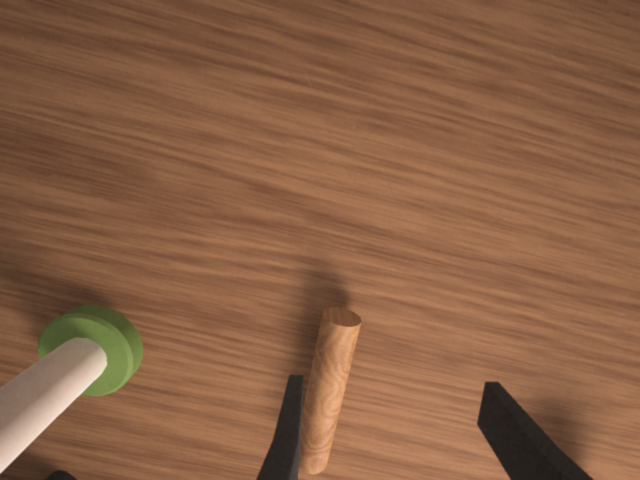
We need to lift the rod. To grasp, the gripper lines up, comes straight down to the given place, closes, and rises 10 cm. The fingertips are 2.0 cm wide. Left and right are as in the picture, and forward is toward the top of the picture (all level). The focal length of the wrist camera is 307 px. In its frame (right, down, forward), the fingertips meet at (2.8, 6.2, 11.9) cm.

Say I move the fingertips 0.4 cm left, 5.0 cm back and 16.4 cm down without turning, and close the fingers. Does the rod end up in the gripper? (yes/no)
yes

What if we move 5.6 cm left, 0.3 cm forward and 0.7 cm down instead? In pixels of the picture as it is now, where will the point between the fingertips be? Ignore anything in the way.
(250, 380)

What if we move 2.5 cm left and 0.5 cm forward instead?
(328, 390)

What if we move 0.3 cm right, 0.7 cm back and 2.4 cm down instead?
(384, 375)

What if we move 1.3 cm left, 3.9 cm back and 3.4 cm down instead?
(348, 415)

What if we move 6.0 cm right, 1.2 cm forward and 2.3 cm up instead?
(609, 422)

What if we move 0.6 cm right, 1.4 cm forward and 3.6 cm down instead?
(389, 321)

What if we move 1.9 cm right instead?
(440, 400)
